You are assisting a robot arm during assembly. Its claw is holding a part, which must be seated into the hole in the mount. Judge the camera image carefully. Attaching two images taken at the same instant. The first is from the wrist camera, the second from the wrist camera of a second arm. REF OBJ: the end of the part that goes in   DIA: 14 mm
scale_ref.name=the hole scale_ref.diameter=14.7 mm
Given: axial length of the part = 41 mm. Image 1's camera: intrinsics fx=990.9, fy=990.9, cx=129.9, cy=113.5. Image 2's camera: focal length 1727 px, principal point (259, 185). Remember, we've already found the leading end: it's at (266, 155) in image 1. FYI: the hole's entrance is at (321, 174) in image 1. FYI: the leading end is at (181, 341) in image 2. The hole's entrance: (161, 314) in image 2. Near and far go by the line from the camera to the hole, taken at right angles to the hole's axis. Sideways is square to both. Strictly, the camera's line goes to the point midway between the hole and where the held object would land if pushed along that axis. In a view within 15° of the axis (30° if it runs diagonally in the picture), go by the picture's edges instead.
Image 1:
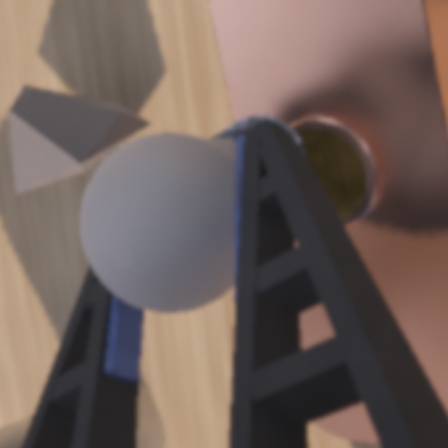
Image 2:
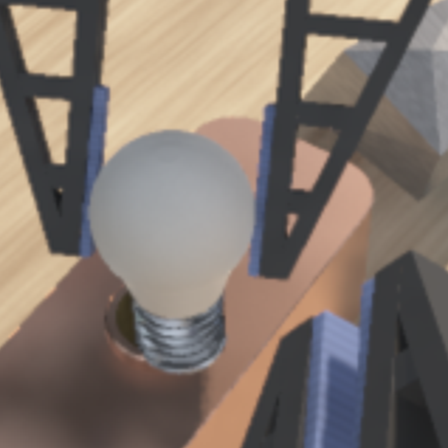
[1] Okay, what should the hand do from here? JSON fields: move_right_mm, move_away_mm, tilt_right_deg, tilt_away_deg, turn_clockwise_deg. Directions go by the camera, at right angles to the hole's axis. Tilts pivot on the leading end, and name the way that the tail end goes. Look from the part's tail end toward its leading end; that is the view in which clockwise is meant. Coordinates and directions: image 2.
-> {"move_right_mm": -3.0, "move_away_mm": 7.7, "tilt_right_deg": 1, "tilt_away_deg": -3, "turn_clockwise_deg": 0}
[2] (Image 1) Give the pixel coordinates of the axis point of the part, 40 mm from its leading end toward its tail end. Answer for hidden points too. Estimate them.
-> (124, 253)
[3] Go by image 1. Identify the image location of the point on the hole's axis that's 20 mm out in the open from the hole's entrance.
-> (257, 217)
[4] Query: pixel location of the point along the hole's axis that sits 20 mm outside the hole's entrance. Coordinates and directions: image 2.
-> (157, 234)
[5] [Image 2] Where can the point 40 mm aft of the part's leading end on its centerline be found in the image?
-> (168, 158)
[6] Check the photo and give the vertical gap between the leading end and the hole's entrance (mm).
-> 3.2 mm
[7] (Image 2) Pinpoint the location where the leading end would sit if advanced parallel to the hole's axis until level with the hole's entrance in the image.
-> (182, 353)
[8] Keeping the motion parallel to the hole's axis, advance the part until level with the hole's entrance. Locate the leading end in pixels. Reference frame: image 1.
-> (276, 149)
